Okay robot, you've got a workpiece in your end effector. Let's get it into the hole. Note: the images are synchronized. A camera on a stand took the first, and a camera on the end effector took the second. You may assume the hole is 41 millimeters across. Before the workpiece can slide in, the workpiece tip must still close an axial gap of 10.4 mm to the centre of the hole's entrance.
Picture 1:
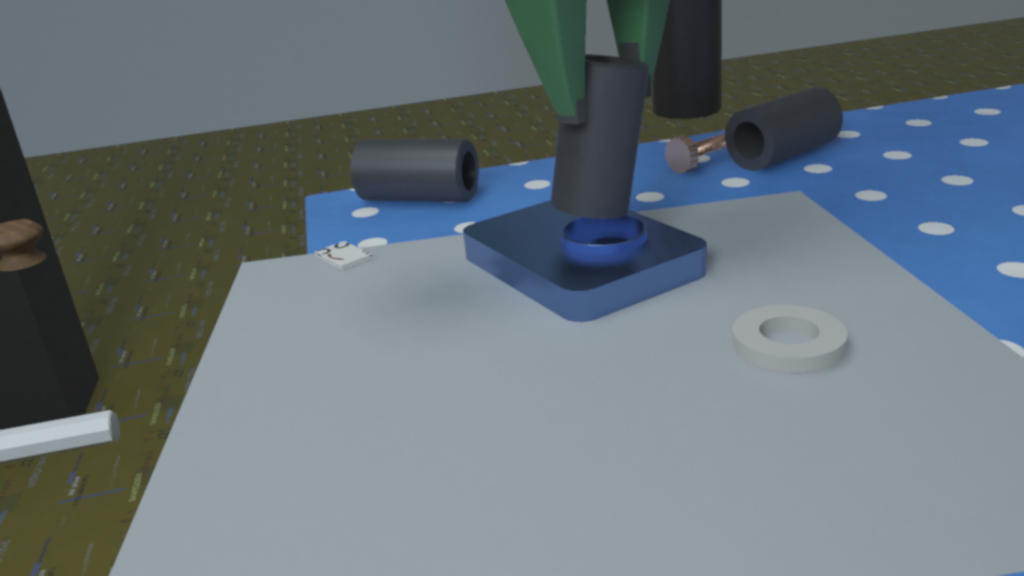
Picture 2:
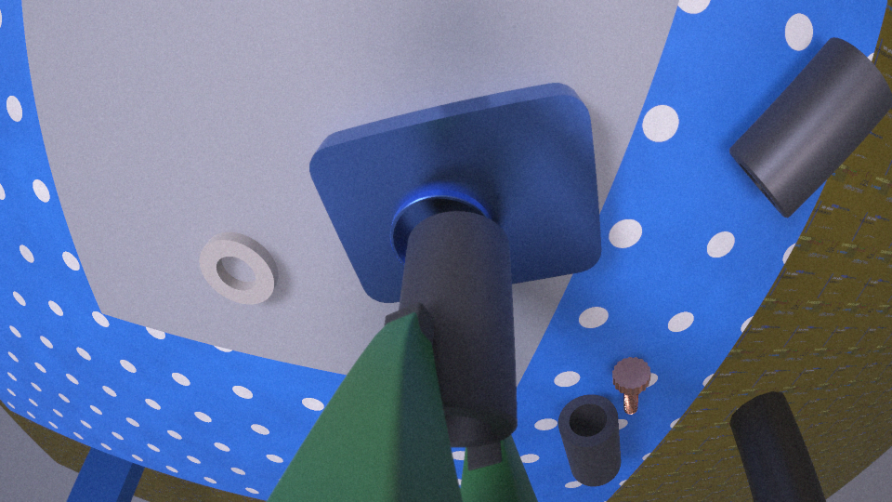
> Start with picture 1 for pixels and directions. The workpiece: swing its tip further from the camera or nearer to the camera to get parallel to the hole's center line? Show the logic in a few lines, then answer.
If it were straight, the workpiece would be seen about 70° from end-on
It's seen about 74° from end-on
Its tail end leans 74 - 70 = 4° further from the camera, so its tip points nearer to the camera
Answer: Further
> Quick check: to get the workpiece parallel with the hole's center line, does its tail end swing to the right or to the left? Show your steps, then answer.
Tip at [589, 206]
50 mm back along its center line: [601, 107]
If it were straight, that would be at [583, 109]
The difference has a component of 18.3 px to the right
At about 2.08 px/mm, that's 18.3 / 2.08 = 8.8 mm
Its tail end leans asin(8.8 / 50) = 10° that way, so its tip points to the left
Answer: Left
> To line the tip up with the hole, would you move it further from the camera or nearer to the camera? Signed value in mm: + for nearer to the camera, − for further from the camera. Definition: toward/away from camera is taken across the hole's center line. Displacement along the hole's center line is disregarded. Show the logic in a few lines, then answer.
Picture 1: tip at [589, 206], hole at [603, 228]
Picture 2: tip at [458, 248], hole at [442, 241]
Let g be the gap along the axis, d the offset away from picture 1's camera, and s the offset to the right in picture 1
s ≈ -6.6 mm
In picture 1 it looks 11.5 mm out along the axis: 0.93 g + 0.37 d = 11.5
In picture 2 it looks 6.6 mm across the axis (right is positive): 0.96 d - 0.29 s = 6.6
Solving: g = 10.4 mm, d = 4.9 mm
Answer: 4.9
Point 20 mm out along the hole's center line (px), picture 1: [601, 191]
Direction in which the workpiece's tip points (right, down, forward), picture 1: [-0.09, 0.93, 0.37]
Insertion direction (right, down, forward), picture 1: [0.09, 0.90, 0.42]
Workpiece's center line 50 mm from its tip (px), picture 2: [453, 363]
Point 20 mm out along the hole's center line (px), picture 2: [439, 272]
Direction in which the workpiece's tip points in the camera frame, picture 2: [0.05, -0.75, 0.66]
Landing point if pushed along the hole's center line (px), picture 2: [459, 233]
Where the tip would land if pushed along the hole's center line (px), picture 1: [590, 225]
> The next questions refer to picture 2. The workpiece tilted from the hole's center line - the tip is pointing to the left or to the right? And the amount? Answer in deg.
Left, 1°
